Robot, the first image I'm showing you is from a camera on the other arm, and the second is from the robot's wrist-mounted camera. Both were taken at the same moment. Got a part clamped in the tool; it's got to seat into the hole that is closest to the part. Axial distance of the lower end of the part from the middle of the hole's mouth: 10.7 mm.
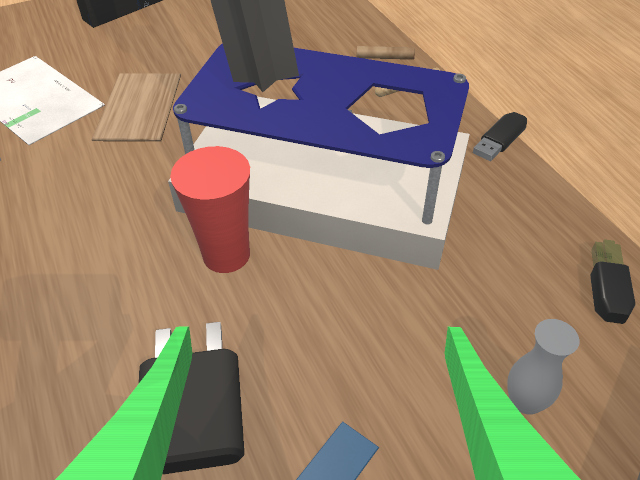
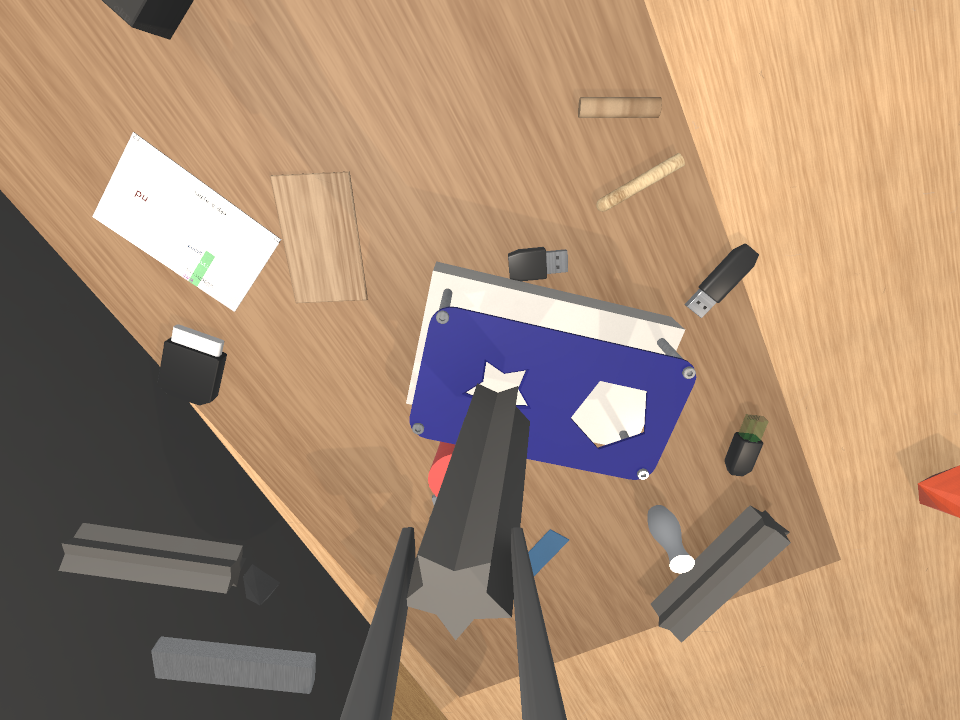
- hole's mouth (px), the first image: (272, 87)
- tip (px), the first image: (267, 73)
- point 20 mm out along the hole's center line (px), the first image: (269, 50)
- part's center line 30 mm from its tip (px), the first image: (253, 12)
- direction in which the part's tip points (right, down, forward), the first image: [0.15, 0.69, 0.71]
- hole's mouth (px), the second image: (499, 391)
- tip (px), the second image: (497, 409)
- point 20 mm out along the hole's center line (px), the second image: (501, 411)
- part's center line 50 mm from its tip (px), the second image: (483, 469)
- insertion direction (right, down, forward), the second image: [0.00, -0.40, 0.91]
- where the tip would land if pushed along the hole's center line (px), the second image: (496, 399)
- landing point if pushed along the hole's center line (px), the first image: (269, 92)

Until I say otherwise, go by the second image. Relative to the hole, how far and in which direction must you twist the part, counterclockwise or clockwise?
Twist it 13° clockwise.

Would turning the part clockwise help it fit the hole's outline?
Yes.

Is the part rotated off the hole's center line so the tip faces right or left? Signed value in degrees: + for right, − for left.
8

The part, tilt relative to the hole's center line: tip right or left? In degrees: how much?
right, 8 deg

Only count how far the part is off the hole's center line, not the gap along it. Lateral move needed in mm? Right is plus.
1.6 mm

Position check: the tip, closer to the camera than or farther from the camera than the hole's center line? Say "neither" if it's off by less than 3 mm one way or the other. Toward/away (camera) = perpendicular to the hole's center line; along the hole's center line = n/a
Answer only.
farther

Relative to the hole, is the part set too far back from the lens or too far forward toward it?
Too far back from the lens, 4.2 mm.

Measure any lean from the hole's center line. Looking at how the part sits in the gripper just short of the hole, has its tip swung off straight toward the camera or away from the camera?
Its tip has swung 3° away from the camera.

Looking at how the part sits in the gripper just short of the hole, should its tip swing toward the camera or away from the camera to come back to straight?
Its tip should swing 3° toward the camera.
